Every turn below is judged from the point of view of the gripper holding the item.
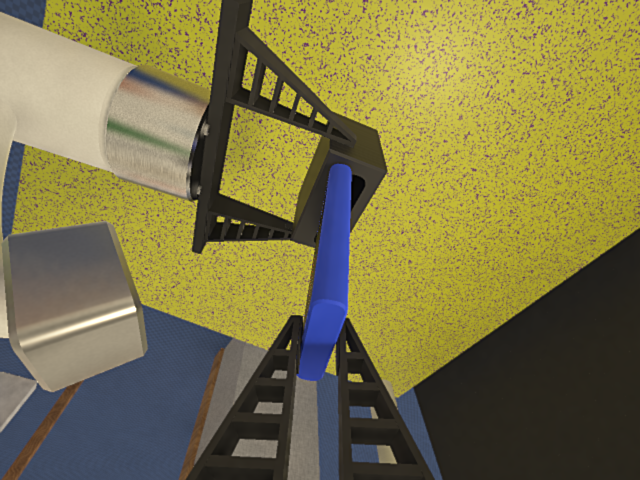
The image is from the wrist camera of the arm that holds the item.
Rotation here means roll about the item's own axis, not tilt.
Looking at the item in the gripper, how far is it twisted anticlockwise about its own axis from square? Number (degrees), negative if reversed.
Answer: -8
